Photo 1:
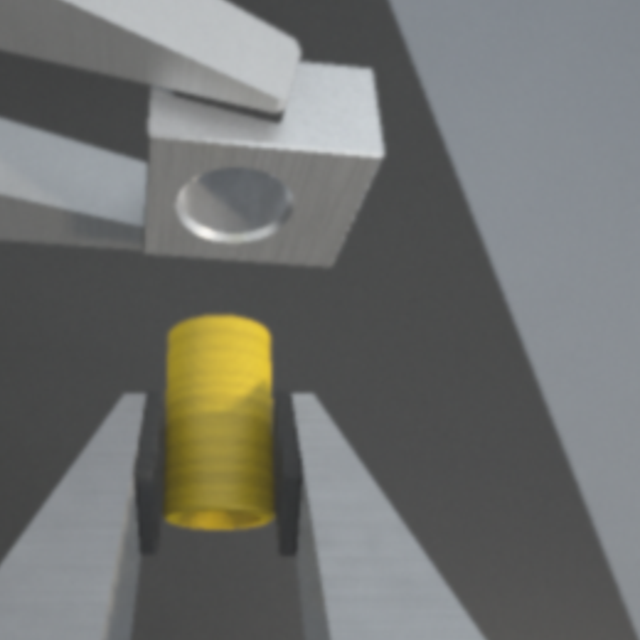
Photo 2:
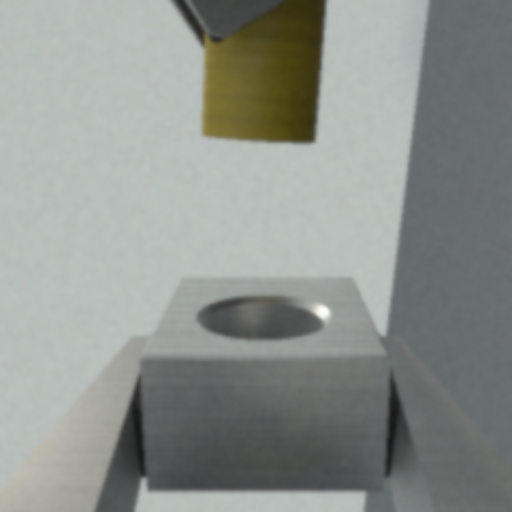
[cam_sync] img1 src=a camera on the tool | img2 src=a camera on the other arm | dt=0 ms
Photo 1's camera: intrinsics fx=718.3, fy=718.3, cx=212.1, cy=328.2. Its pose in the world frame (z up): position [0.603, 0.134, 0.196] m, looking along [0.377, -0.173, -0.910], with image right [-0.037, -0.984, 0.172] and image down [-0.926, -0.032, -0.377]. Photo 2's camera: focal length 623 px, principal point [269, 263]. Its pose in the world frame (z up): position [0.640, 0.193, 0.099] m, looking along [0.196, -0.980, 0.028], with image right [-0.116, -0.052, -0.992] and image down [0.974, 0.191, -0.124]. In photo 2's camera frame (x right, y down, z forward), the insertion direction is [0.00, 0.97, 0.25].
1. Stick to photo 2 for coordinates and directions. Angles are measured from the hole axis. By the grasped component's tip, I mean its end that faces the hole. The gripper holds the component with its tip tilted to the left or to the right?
The tip is tilted to the left.
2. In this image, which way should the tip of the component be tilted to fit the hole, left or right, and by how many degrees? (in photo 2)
Right, 3.6 degrees
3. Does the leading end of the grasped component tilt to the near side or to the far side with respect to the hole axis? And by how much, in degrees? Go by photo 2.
0.6° to the near side
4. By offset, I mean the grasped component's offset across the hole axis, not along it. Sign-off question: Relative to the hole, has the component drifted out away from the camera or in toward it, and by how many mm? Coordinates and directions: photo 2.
In toward the camera, 3 mm
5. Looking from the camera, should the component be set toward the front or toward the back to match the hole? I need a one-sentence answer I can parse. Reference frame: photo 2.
It should be set toward the back.
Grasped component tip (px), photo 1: [218, 338]
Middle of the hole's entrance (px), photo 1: [234, 207]
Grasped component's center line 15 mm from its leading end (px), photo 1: [218, 442]
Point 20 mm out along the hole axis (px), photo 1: [236, 317]
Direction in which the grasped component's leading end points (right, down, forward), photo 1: [0.00, -0.90, 0.43]
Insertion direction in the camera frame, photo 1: [0.01, -0.87, 0.49]
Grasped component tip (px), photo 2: [258, 138]
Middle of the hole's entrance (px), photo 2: [263, 315]
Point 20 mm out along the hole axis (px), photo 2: [263, 167]
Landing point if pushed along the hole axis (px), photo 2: [259, 321]
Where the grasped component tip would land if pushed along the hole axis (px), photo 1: [219, 204]
